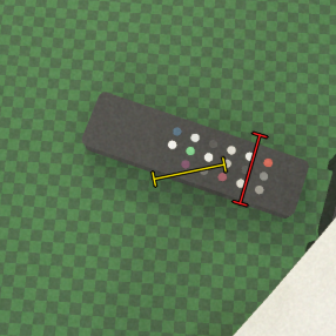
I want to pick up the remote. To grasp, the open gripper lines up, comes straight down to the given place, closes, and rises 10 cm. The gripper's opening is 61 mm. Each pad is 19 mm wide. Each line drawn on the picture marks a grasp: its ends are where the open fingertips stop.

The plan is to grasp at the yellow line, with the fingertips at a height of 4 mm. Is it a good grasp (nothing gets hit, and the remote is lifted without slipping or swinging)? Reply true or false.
false
